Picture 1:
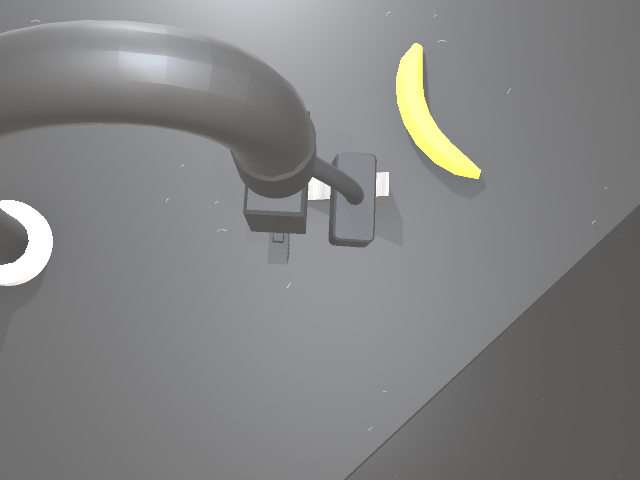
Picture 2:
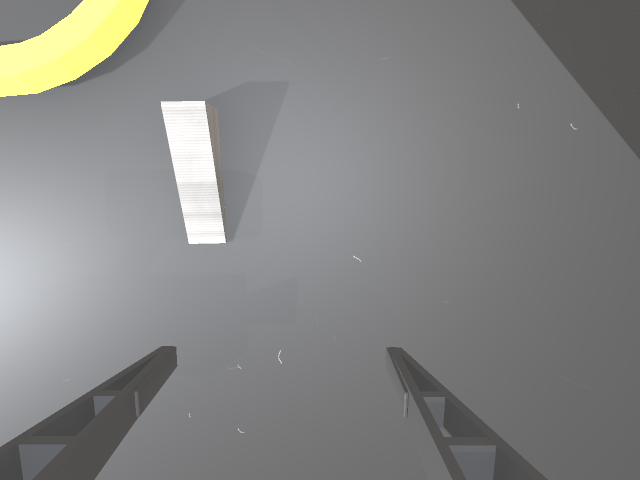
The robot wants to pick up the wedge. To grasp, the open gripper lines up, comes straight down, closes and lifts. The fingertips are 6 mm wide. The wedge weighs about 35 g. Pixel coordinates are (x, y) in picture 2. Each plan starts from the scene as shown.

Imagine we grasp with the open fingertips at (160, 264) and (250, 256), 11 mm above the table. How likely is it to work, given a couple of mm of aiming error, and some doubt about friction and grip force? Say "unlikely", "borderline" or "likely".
unlikely

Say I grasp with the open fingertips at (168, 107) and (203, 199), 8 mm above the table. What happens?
A finger hits the wedge on the way in.

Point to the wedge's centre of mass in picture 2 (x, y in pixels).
(197, 159)

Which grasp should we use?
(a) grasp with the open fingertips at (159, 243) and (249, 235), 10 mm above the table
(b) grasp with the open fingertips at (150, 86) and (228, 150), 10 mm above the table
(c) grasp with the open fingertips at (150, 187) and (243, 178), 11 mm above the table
(c)

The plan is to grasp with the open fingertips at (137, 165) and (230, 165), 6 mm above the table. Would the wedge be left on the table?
No.

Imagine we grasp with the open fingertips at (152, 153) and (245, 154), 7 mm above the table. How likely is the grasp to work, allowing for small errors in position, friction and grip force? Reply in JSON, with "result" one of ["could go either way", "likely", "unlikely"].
{"result": "likely"}

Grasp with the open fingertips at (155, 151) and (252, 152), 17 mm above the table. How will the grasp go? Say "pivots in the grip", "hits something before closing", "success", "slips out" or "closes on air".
success

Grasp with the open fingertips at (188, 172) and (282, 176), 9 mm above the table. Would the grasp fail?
Yes.
